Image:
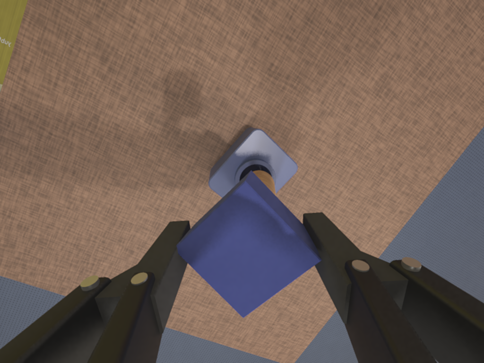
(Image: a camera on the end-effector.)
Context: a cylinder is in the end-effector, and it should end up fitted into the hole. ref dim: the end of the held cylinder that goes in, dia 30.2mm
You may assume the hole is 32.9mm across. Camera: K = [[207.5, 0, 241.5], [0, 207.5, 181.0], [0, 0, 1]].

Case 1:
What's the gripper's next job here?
Swing the cylinder's back end 13.4 deg right and 5.2 deg toward the bottom of the picture, pivoting on its tip. Shift the cylinder 2.3 mm left and 4.1 mm toward the top of the picture. Then push it straight in.
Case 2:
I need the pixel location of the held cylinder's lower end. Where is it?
(258, 185)
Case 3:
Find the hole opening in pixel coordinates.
(255, 180)
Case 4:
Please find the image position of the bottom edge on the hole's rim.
(255, 196)
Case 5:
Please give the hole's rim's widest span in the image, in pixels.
33 px
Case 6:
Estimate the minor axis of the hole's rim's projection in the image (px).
31 px
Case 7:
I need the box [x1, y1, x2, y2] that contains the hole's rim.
[239, 164, 271, 196]
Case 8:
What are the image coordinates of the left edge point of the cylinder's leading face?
(243, 185)
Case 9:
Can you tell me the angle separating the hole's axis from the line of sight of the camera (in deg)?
18.8 deg
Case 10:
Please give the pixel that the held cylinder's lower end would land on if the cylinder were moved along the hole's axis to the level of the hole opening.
(258, 184)
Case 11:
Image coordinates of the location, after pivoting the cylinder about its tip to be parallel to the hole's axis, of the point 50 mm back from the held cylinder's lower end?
(271, 205)
